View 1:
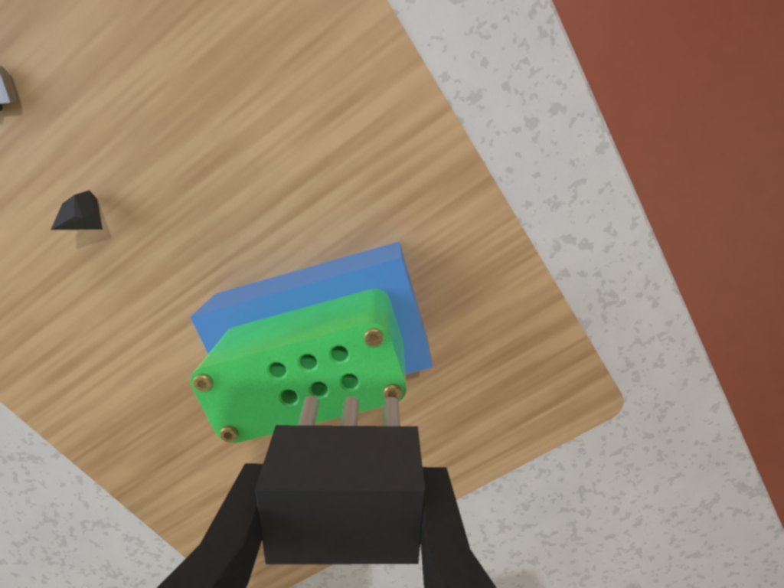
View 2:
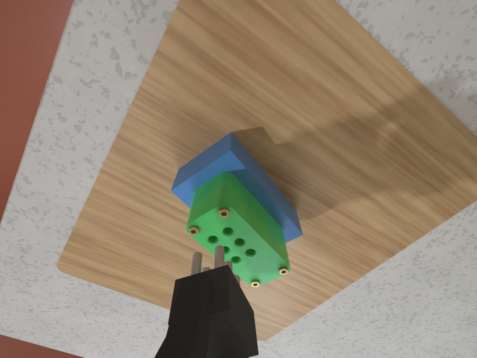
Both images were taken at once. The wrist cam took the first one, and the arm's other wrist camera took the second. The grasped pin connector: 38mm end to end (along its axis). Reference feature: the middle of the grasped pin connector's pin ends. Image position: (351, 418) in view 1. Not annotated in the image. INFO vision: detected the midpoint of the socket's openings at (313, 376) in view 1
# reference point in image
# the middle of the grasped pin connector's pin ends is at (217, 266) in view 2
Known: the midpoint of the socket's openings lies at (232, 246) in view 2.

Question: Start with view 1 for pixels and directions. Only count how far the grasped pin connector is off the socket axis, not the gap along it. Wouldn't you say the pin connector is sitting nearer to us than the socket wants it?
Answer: Yes
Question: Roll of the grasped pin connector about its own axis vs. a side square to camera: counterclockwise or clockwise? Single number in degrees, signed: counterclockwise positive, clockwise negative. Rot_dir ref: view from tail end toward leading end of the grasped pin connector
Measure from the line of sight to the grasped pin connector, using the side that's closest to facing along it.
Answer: 5
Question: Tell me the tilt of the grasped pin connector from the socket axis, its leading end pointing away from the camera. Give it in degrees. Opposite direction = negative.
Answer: -4
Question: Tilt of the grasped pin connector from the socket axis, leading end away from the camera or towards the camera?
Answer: towards
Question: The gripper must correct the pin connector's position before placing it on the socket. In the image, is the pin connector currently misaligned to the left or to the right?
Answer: To the right
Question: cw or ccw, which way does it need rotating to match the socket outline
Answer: ccw
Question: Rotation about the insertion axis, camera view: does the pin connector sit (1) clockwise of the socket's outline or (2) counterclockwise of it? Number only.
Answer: 1
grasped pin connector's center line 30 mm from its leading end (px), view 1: (344, 500)
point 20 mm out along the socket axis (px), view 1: (303, 408)
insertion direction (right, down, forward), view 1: [-0.01, -0.35, 0.94]
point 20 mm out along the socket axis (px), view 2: (231, 272)
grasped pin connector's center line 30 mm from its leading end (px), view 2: (216, 322)
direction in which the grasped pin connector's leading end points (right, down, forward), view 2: [-0.06, -0.52, 0.85]
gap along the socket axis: 27.3 mm
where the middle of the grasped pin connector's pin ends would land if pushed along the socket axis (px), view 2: (220, 230)
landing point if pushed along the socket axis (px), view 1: (357, 372)
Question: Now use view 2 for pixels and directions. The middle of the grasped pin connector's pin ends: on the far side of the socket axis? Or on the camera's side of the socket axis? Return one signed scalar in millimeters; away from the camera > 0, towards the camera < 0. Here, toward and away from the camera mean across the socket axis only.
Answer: -14.2
